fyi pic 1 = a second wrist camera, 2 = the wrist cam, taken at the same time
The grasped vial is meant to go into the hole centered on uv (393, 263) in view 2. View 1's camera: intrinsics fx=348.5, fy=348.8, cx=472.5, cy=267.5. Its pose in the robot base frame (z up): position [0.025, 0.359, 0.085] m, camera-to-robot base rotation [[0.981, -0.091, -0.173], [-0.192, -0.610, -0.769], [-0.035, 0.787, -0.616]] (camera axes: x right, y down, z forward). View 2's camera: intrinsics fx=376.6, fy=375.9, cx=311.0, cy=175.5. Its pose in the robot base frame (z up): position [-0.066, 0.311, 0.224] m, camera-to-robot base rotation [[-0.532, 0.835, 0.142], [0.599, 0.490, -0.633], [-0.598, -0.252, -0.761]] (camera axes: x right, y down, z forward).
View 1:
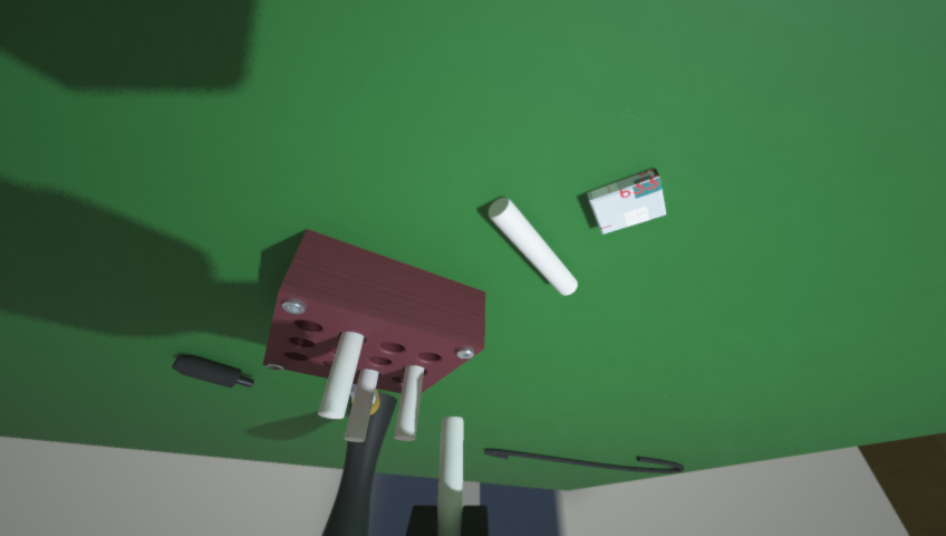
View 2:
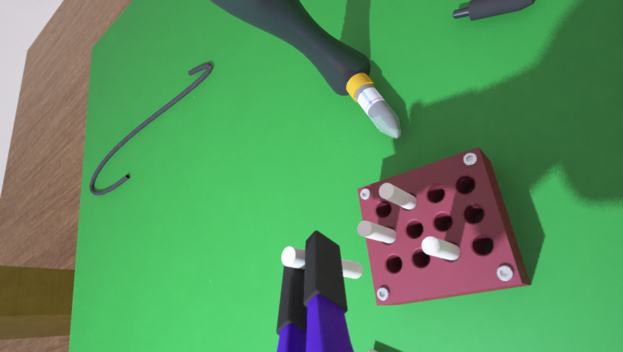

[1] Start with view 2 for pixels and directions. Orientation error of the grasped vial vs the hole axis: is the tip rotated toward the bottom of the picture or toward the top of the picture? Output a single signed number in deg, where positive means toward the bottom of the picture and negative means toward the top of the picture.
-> 3
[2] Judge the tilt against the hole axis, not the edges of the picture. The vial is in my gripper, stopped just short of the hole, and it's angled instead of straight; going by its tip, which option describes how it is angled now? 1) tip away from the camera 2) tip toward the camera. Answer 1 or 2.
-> 2
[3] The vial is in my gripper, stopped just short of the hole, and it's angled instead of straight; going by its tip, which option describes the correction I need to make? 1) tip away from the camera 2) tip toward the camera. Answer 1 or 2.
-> 1
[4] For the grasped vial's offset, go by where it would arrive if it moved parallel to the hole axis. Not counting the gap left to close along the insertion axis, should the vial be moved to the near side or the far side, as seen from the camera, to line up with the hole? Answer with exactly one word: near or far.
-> near
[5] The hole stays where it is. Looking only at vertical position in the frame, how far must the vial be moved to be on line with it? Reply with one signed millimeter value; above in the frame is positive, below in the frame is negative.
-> +6 mm
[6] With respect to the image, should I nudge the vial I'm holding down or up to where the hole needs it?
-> up
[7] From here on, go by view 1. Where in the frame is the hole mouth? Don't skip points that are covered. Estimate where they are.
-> (429, 358)
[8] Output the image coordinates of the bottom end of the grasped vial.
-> (452, 418)
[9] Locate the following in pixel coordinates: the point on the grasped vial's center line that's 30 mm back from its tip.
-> (449, 515)
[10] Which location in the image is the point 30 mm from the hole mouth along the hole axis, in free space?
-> (419, 437)
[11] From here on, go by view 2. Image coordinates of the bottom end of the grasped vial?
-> (356, 270)
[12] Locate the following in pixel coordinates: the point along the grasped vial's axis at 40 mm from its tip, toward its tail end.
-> (304, 259)
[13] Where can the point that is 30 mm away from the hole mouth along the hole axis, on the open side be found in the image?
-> (367, 259)
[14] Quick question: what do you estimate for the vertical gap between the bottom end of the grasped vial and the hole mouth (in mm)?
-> 22 mm
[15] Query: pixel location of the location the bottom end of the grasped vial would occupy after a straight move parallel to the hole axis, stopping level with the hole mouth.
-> (376, 272)
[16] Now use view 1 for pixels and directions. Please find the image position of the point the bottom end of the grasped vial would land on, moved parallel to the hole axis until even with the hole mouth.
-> (456, 361)
